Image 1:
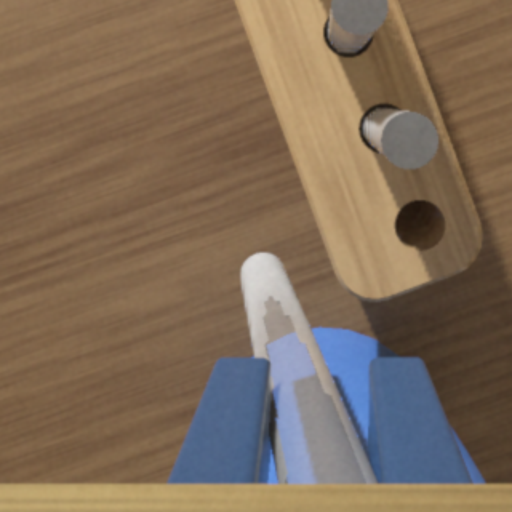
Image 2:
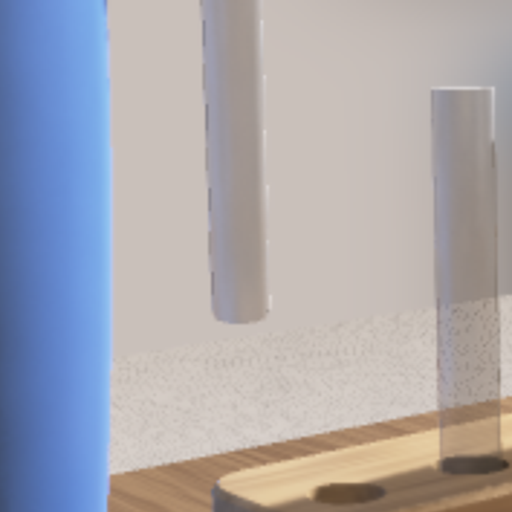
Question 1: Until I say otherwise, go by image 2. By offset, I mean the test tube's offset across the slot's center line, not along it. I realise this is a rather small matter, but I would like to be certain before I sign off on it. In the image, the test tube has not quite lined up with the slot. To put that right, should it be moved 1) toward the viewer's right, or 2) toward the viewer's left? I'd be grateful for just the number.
1

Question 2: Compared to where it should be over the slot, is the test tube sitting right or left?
left

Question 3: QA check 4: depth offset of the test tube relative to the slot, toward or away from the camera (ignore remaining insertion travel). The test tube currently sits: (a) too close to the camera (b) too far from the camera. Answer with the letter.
b

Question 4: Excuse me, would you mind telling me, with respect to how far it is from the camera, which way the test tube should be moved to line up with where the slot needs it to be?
Nearer the camera

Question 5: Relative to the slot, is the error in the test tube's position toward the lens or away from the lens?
Away from the lens

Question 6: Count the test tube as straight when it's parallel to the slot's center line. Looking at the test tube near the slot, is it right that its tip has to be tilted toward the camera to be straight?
Yes

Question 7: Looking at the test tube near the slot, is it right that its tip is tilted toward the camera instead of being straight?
No

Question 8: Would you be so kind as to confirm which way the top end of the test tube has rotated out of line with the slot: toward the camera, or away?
Toward
